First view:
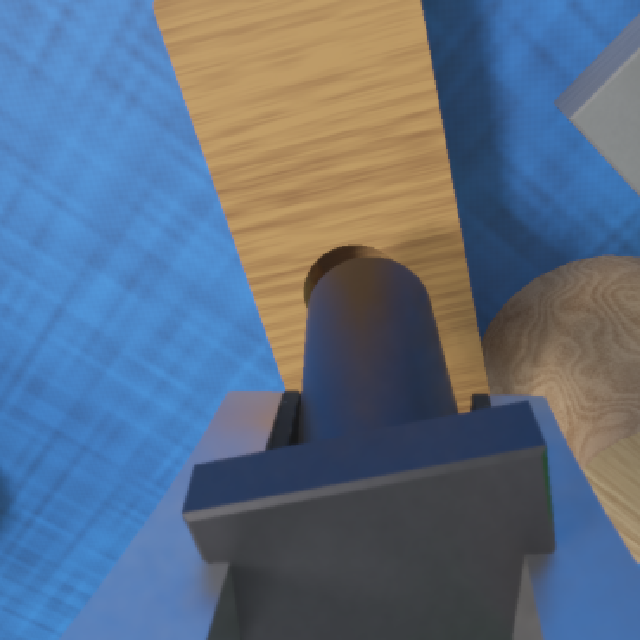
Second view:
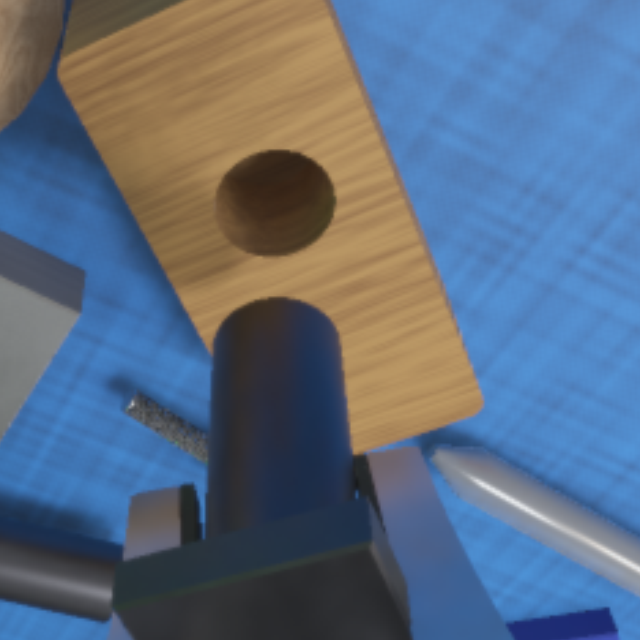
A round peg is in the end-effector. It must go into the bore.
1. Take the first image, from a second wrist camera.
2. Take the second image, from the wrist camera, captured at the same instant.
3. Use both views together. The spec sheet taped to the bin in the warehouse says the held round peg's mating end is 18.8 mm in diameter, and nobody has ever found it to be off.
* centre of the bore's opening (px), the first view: (355, 294)
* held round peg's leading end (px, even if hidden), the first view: (369, 310)
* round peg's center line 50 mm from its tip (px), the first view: (388, 532)
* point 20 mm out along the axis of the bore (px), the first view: (352, 344)
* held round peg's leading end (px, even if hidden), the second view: (276, 342)
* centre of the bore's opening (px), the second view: (274, 205)
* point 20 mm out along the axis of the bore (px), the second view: (283, 269)
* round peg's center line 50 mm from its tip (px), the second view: (283, 596)
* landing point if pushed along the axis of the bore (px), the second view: (265, 254)
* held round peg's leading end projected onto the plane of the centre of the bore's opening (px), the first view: (370, 249)

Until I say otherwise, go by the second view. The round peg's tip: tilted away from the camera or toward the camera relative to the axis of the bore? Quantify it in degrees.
0°

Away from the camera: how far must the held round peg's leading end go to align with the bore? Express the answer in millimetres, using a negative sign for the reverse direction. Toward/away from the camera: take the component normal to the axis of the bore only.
-9.0

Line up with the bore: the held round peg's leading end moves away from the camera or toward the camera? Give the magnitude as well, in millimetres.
toward, 9.0 mm

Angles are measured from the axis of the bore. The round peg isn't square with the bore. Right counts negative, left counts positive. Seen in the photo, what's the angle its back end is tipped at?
3°

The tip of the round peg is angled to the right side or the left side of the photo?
It is angled to the right side.

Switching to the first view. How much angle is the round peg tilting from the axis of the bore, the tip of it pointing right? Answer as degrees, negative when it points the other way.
-3

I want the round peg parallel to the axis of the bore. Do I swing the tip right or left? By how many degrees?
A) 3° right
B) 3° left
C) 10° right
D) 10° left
A
